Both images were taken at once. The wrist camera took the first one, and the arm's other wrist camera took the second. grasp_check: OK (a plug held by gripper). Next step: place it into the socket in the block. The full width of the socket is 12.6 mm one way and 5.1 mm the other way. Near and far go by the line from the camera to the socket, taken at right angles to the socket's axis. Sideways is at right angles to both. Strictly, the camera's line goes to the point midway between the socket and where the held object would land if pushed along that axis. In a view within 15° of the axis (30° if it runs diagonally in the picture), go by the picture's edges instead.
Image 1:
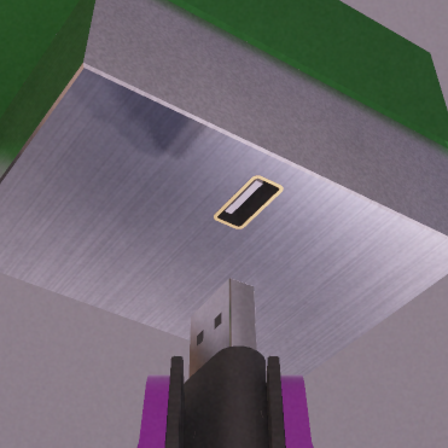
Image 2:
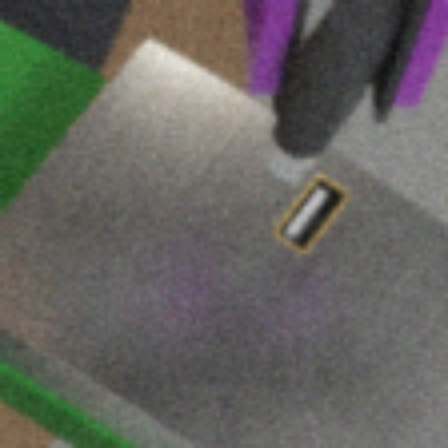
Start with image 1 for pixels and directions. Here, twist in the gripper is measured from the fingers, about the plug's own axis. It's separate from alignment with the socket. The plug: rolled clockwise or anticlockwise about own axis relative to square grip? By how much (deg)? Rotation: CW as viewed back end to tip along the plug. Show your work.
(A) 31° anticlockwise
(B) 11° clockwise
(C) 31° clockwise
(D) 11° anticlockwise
Across its tip, its midline runs from (209, 296) to (234, 305)
Square in the fingers, that would run from (207, 301) to (236, 301)
So it's rolled about 31° clockwise
=> C

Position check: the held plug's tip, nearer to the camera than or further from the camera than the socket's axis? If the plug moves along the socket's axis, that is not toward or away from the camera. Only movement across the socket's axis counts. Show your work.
Image 1: tip at (221, 301), socket at (247, 203)
Image 2: tip at (303, 148), socket at (312, 213)
Let g be the gap along the axis, d the offset away from image 1's camera, and s the offset to the right in image 1
s ≈ -4.5 mm
In image 1 it looks 14.8 mm out along the axis: 0.76 g + 0.65 d + 0.01 s = 14.8
In image 2 it looks 8.4 mm out along the axis: 0.4 g - 0.84 d + 0.36 s = 8.4
Solving: g = 21.1 mm, d = -1.9 mm
=> Nearer

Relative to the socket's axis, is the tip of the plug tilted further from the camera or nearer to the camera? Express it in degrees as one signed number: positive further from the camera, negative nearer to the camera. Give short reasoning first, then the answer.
Tip at (221, 301)
20 mm back along its center line: (222, 427)
If it were straight, that would be at (221, 427)
The difference has a component of 0.1 px further from the camera
At about 3.56 px/mm, that's 0.1 / 3.56 = 0.0 mm
Its back end leans asin(0.0 / 20) = 0° that way
=> 0

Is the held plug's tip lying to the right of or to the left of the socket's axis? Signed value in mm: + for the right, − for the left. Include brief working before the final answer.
Tip at (221, 301), socket at (247, 203)
Gap along the axis ≈ 21.2 mm
Pushed straight in, it lands at (221, 196)
Its miss has a component of 25.8 px to the left
Scale that way ≈ 5.75 px/mm
Offset = 25.8 / 5.75 = 4.5 mm
=> -4.5

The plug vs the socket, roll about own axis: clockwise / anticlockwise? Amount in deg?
3° anticlockwise
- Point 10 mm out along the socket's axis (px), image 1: (249, 249)
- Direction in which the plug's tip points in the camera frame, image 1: [-0.01, -0.66, 0.75]
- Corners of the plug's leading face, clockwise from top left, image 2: (311, 110), (339, 126), (296, 186), (267, 170)
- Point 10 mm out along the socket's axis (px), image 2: (323, 190)
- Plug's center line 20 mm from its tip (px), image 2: (328, 86)
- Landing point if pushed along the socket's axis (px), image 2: (282, 201)
